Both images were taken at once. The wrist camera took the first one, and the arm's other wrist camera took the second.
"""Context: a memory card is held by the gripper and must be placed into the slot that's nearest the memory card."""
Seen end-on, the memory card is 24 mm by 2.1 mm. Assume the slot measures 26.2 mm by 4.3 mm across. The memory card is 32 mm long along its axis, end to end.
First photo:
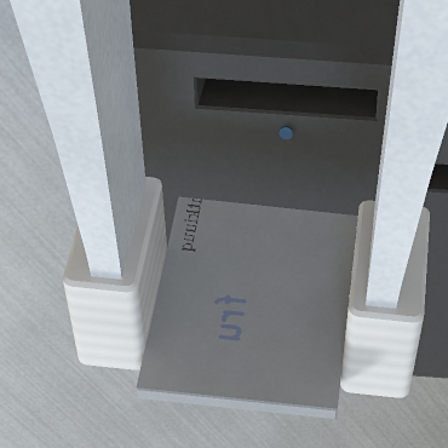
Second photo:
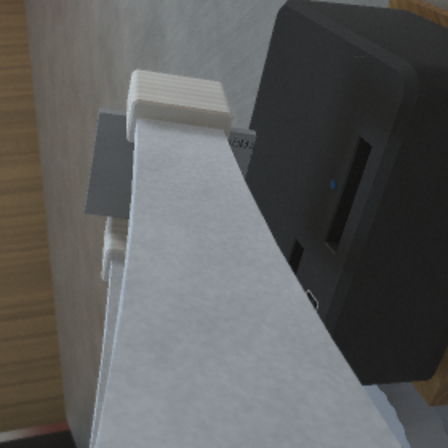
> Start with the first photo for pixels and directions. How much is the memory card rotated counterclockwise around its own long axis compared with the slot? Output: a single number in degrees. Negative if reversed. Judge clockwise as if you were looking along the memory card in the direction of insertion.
-2
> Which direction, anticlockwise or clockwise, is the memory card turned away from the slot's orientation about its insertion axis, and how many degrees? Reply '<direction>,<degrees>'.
clockwise,2
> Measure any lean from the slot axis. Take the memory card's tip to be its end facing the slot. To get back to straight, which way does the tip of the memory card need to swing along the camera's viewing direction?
Away from the camera
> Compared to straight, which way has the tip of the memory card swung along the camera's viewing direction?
Toward the camera
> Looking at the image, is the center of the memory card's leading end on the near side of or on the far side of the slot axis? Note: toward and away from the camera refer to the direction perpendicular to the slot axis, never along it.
far side
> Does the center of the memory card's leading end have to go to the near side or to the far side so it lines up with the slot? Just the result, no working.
near side
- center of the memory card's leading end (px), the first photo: [268, 210]
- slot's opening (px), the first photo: [286, 98]
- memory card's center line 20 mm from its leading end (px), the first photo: [249, 326]
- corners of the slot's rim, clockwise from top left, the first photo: [196, 78], [377, 91], [375, 118], [197, 106]
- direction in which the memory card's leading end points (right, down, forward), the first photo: [0.09, -0.83, 0.55]
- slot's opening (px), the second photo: [346, 196]
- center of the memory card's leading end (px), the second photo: [242, 183]
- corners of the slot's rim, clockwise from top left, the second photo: [359, 137], [370, 146], [334, 253], [325, 242]
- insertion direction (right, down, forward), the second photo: [0.96, 0.03, 0.27]
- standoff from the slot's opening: 22.5 mm
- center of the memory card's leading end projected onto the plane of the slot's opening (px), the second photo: [336, 184]
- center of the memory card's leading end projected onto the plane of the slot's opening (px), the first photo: [284, 128]
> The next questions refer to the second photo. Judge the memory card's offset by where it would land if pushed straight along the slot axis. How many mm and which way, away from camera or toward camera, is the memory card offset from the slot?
3.9 mm away from the camera.
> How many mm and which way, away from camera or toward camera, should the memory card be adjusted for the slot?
3.9 mm toward the camera.
